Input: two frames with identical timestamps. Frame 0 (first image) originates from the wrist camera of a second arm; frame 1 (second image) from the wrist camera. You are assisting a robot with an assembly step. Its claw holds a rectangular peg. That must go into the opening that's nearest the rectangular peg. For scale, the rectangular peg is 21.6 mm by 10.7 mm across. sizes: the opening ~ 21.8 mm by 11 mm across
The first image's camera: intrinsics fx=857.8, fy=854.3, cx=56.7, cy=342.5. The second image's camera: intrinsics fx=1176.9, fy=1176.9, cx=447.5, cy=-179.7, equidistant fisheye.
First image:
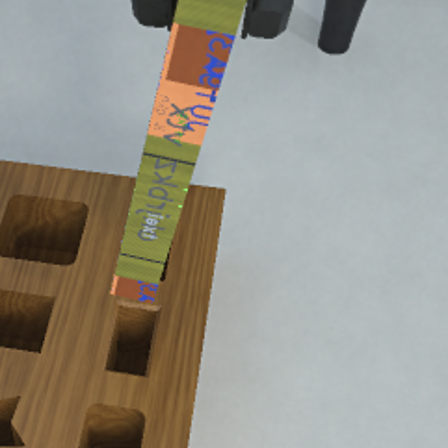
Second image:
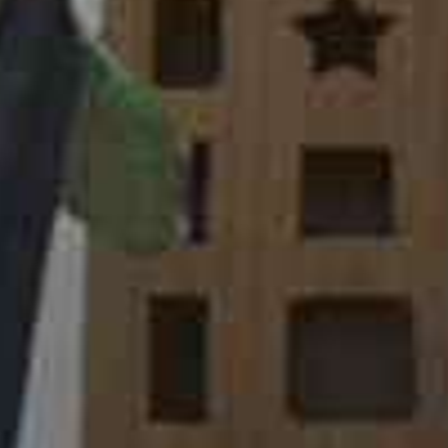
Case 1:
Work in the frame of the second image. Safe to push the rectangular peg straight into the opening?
Not yet. Swing the rectangular peg's top 7 degrees right, pivoting on its tip. Shift the rectangular peg 0.6 mm left and 6.8 mm up in the image. Then slide it straight in.
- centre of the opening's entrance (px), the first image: [131, 337]
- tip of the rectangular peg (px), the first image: [138, 265]
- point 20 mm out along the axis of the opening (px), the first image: [134, 294]
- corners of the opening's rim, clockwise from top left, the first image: [118, 303], [157, 309], [145, 374], [104, 367]
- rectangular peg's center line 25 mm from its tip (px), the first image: [155, 200]
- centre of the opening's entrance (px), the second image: [181, 192]
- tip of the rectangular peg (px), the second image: [159, 196]
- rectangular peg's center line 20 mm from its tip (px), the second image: [123, 165]
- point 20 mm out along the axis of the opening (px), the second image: [163, 165]
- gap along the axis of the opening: 23.6 mm
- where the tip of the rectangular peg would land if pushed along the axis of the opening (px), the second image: [181, 225]
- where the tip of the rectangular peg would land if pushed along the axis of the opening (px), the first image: [134, 317]
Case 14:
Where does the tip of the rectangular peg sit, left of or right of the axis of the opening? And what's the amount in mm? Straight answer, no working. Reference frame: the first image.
right, 0.5 mm
